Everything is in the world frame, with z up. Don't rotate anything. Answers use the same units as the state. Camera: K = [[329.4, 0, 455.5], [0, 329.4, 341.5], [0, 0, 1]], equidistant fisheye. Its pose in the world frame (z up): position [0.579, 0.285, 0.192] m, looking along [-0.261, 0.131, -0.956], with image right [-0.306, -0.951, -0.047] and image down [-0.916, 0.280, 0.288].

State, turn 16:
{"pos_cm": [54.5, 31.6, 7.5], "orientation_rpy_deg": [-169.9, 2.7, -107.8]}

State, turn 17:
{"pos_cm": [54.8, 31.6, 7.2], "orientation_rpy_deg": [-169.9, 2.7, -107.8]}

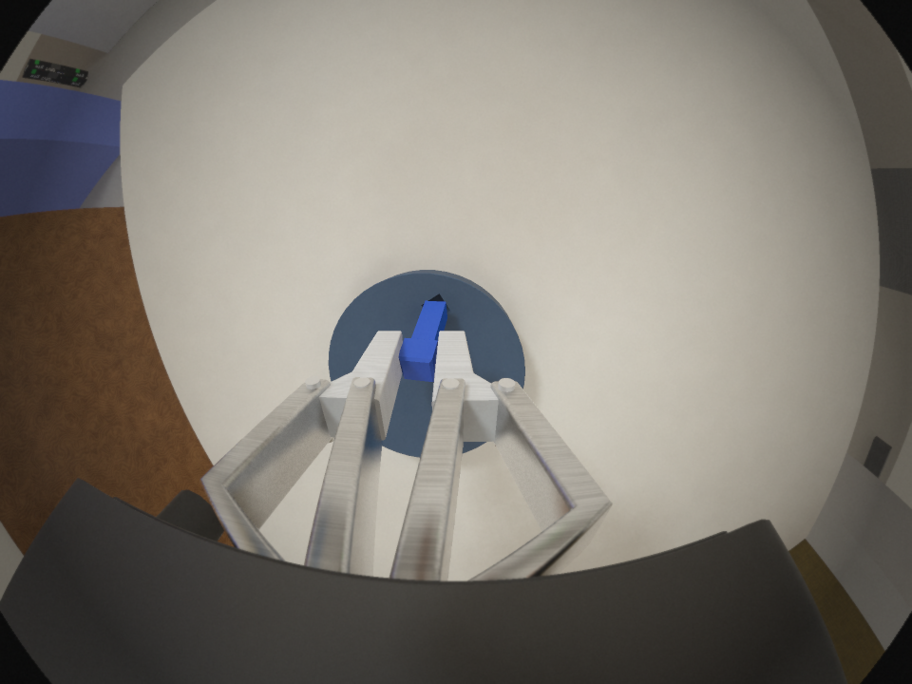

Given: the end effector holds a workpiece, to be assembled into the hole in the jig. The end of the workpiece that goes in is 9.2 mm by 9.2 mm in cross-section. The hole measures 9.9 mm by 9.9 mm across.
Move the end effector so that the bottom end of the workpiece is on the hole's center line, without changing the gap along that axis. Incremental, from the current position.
[0.0, 0.1, 0.0]
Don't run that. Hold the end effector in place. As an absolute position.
[54.8, 31.6, 7.2]
